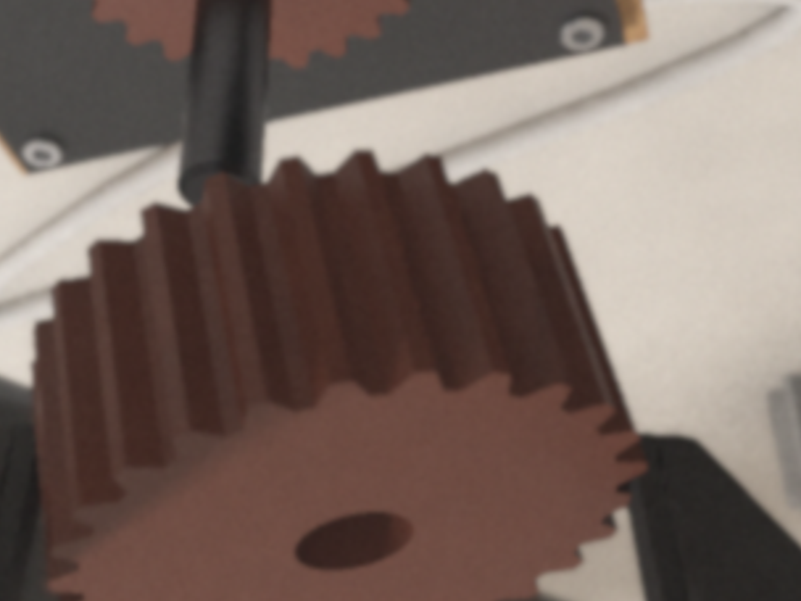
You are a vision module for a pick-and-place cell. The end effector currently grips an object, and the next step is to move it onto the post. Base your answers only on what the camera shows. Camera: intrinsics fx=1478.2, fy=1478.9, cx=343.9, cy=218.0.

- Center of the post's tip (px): x=219, y=195
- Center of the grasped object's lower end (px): x=308, y=333
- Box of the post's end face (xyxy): [184, 172, 253, 216]
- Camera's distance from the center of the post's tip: 14.5 cm
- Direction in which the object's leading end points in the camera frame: [-0.19, -0.77, 0.61]
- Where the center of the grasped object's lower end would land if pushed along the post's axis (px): x=313, y=138
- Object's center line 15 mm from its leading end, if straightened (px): x=303, y=492
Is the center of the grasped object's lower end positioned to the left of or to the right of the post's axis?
Right
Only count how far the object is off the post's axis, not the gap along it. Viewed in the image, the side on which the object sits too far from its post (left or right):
Right
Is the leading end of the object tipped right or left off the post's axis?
Left
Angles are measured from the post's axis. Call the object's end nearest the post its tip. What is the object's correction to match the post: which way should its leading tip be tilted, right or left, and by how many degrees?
Right, 12 degrees
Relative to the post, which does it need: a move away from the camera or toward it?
away
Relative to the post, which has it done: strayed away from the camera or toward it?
toward
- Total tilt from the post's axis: 12°
